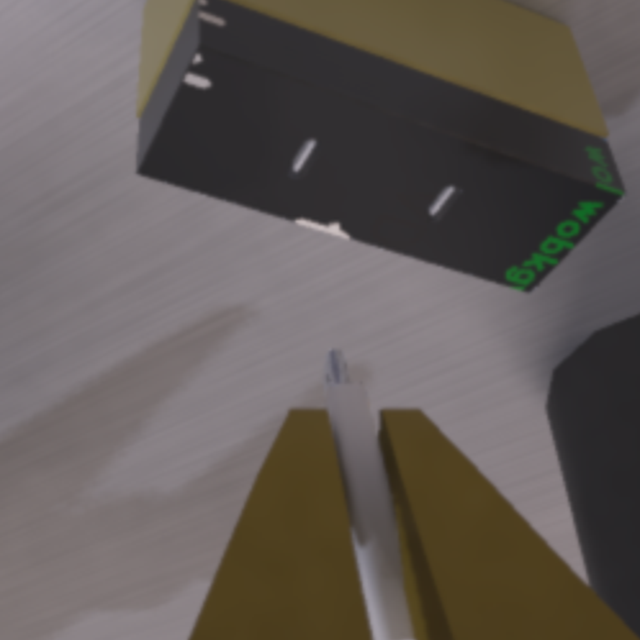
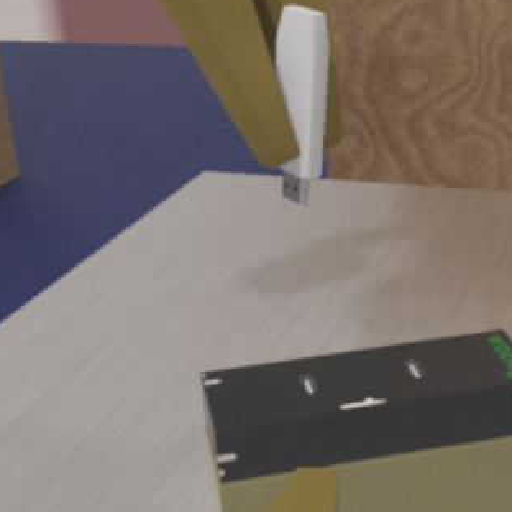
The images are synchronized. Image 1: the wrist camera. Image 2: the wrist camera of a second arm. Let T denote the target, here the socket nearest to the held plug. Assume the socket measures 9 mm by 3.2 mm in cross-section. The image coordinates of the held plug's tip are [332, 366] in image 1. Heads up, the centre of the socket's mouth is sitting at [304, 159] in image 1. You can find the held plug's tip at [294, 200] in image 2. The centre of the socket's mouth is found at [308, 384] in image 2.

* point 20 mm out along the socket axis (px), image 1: [312, 247]
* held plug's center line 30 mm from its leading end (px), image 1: [376, 572]
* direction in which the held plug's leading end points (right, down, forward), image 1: [-0.12, -0.78, 0.61]
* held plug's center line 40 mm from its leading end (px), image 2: [304, 13]
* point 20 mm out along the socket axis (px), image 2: [303, 307]
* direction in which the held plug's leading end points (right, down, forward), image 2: [-0.07, 0.89, 0.44]
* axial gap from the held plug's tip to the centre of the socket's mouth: 45 mm
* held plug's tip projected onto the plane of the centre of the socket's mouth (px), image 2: [306, 378]
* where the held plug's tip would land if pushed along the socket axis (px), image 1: [312, 148]
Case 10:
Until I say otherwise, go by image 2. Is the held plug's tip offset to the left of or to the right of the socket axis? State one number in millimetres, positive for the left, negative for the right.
0
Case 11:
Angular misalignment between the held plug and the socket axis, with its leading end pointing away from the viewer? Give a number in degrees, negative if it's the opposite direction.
-1
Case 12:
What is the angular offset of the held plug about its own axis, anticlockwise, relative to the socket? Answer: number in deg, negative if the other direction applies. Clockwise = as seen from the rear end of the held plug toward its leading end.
+23
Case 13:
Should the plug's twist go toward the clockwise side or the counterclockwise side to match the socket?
clockwise
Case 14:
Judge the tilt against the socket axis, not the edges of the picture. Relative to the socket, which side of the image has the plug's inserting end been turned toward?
Left
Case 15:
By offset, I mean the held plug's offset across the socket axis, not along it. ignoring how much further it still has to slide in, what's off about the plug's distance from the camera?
it's too far
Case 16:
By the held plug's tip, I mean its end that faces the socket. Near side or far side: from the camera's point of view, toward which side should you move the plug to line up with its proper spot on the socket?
Near side
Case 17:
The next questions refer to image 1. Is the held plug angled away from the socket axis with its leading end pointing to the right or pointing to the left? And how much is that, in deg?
left, 6°
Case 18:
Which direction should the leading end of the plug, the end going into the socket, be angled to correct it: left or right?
right
